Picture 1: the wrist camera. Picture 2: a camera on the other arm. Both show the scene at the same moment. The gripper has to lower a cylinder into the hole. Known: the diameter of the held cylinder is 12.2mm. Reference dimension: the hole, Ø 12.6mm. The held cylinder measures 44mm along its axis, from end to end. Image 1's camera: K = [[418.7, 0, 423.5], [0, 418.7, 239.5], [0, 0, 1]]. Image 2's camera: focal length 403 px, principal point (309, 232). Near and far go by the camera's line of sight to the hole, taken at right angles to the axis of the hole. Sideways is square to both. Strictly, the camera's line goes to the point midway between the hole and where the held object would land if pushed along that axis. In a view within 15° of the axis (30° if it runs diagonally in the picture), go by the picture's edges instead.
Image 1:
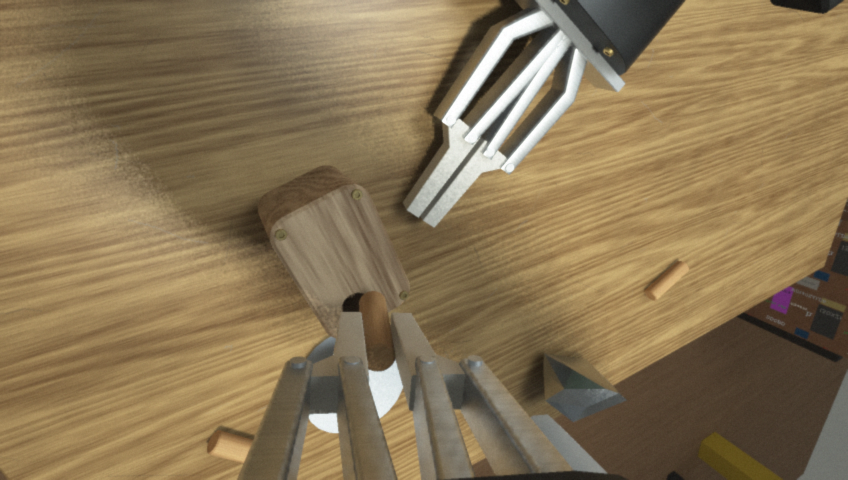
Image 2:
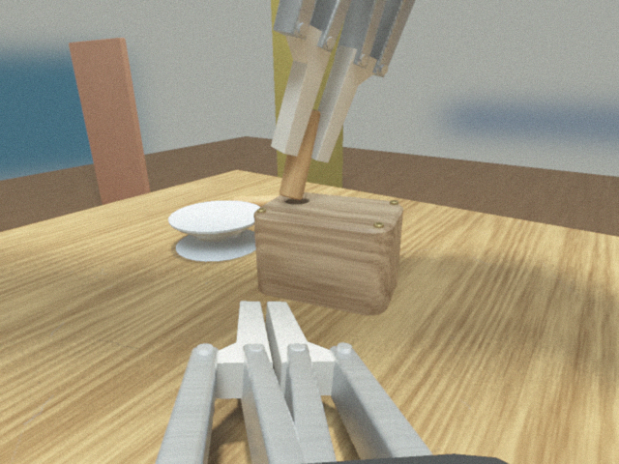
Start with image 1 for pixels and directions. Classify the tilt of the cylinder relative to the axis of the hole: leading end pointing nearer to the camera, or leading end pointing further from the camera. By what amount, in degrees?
10° further

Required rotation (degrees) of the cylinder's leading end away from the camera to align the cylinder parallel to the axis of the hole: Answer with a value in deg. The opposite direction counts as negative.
-10

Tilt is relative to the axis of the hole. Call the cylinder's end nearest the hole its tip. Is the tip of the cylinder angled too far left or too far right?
Too far right

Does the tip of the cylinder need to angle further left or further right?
Further left

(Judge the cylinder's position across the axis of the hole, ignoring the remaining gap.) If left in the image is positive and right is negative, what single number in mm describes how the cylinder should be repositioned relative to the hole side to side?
+7.2 mm
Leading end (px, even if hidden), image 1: (372, 302)
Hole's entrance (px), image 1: (355, 305)
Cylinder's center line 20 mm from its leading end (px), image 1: (375, 325)
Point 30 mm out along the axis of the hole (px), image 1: (378, 340)
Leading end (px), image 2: (290, 197)
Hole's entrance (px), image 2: (297, 200)
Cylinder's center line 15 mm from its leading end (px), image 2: (296, 167)
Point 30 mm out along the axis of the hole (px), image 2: (295, 142)
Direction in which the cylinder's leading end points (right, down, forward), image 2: [-0.21, 0.96, 0.18]
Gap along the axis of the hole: 4.0 mm
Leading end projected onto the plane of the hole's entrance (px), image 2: (290, 204)
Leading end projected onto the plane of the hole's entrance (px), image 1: (369, 298)

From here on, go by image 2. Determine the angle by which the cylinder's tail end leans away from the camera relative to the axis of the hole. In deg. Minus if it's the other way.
10

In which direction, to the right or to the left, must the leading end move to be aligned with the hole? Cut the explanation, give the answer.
Right

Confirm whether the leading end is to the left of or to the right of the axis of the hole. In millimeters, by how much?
3.3 mm left
